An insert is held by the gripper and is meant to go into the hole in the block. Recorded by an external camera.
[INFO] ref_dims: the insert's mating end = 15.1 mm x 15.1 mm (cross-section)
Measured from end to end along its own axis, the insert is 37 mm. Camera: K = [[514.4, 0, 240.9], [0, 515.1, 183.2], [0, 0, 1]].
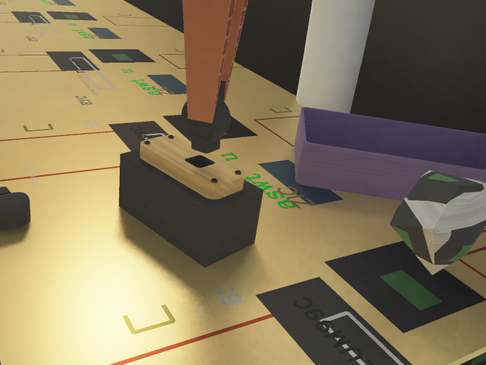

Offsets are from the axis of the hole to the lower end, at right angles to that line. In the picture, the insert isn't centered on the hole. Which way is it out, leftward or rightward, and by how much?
Rightward, 3.1 mm
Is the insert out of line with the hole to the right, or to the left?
right
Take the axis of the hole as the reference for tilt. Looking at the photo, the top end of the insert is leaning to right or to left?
left
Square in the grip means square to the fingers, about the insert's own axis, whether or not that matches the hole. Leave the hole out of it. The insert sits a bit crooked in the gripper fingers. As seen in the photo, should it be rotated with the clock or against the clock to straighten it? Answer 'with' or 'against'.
against
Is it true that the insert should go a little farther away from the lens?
Yes
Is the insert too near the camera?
Yes
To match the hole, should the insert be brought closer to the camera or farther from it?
Farther
